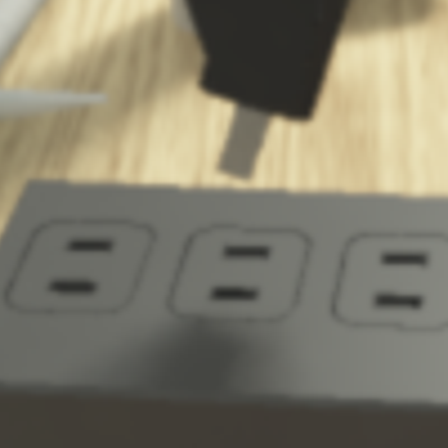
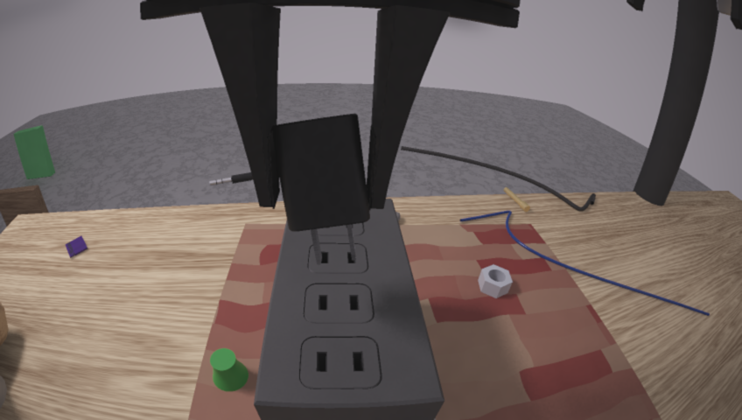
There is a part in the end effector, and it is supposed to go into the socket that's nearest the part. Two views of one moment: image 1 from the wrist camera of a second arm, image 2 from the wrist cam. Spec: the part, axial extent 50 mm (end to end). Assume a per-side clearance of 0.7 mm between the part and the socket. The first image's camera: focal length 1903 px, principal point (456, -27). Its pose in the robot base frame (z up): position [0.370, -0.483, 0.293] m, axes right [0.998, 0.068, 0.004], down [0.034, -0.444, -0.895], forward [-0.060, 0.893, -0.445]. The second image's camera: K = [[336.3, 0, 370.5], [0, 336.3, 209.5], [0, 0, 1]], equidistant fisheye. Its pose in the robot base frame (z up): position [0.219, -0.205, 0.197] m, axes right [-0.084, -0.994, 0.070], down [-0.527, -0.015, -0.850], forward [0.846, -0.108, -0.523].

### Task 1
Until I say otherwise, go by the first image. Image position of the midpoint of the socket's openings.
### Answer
(240, 272)

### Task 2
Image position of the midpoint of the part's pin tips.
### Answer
(238, 161)

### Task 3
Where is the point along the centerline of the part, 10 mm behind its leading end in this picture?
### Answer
(254, 110)

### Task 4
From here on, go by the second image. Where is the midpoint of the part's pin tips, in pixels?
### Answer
(336, 259)

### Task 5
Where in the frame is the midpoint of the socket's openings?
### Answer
(338, 302)

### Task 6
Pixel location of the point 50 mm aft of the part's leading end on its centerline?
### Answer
(315, 120)

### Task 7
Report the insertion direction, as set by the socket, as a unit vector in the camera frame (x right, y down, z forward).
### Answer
[-0.07, 0.85, 0.52]

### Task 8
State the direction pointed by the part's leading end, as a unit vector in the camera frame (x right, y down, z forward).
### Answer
[0.12, 0.96, 0.27]

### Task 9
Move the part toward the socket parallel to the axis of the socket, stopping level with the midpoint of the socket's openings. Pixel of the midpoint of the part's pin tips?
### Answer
(336, 301)

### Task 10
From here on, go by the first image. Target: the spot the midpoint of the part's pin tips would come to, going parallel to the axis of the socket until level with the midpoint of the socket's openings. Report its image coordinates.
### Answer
(244, 269)

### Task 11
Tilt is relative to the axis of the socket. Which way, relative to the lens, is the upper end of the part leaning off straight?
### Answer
Away from the lens

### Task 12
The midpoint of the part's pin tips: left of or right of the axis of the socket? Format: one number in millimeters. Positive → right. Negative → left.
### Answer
0.8

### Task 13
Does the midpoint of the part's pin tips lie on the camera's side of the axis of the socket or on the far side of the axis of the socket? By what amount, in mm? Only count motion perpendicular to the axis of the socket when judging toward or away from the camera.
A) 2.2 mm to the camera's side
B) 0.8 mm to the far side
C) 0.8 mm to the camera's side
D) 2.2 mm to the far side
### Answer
B

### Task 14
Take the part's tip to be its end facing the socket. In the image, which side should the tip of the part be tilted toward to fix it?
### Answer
Right

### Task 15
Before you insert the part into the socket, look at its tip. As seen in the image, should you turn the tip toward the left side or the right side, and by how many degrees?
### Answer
The right side, 18.3 degrees

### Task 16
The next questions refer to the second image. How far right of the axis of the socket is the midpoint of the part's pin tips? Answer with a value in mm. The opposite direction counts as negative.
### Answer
-0.9

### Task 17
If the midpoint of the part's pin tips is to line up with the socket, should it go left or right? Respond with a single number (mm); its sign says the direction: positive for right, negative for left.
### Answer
0.9

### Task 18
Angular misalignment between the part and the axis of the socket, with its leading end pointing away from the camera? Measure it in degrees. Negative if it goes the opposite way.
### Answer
-16.9

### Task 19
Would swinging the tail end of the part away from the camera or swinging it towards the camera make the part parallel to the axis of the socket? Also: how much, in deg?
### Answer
towards, 16.9°
